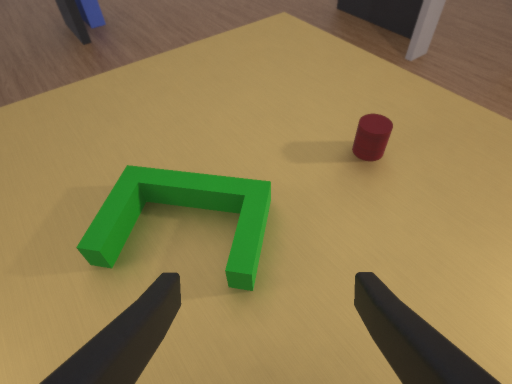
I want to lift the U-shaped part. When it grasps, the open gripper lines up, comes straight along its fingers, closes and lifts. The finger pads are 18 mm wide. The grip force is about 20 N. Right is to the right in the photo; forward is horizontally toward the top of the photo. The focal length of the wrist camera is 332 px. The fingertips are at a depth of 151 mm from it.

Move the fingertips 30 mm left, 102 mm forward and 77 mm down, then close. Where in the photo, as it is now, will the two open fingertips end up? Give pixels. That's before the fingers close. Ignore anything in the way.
(180, 215) and (275, 214)

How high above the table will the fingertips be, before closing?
22 mm

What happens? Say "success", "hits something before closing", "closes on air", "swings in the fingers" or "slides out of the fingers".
success

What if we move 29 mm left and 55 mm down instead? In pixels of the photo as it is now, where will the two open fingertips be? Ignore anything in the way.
(149, 331) and (285, 332)

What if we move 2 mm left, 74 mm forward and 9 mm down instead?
(197, 184) and (324, 182)
